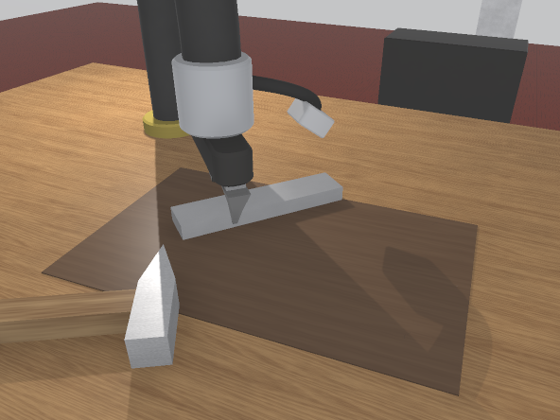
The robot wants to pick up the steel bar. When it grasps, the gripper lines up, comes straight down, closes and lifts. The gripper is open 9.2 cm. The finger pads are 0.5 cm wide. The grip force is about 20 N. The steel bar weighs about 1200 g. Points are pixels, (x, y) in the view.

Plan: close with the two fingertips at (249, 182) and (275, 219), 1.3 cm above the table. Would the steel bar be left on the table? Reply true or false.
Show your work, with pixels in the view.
Way in: clear.
The fingers overlap it by 0.5 cm from their tips.
Width at the pads: 4.3 cm
Once gripped, the pads press on it about 5° from head-on.
Weight: about 1200 g
Center of mass: (260, 203), 0.2 cm horizontally from the middle of where it's gripped
The pads can hold that.
Answer: false
